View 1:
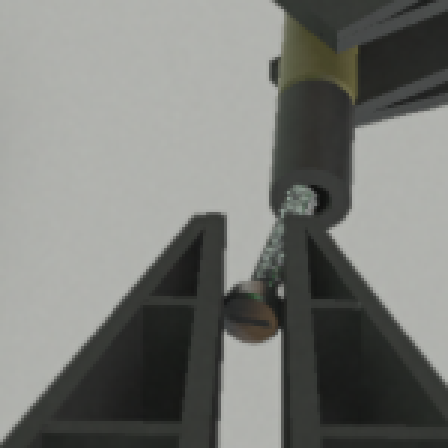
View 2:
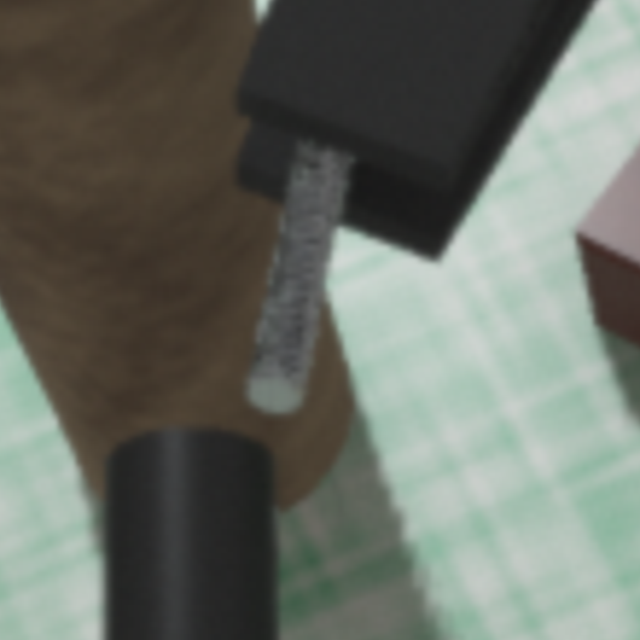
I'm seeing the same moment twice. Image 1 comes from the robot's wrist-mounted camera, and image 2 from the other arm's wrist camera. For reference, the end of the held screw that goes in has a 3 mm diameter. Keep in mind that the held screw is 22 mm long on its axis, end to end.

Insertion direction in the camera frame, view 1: [0.04, -0.57, 0.82]
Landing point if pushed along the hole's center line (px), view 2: (275, 473)
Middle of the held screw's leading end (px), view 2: (274, 395)

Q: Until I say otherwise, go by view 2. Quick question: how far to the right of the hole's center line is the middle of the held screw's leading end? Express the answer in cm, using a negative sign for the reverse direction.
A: 0.43

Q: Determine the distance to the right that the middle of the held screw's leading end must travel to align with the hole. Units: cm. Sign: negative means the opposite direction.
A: -0.43

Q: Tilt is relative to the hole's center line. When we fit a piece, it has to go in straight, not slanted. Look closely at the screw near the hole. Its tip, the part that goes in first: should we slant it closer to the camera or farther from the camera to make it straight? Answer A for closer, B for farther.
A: B
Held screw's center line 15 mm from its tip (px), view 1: (266, 279)
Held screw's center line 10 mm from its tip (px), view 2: (304, 248)
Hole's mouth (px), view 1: (310, 200)
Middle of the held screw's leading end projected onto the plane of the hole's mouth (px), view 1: (303, 168)
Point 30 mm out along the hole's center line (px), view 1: (297, 423)
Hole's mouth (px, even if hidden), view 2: (190, 466)
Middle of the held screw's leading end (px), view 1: (301, 198)
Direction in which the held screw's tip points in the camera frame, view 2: [-0.17, 0.73, -0.66]

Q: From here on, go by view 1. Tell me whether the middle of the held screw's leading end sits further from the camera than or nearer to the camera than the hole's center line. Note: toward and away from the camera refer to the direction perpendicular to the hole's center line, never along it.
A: Nearer

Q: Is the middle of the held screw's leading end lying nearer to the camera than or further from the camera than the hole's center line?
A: Nearer
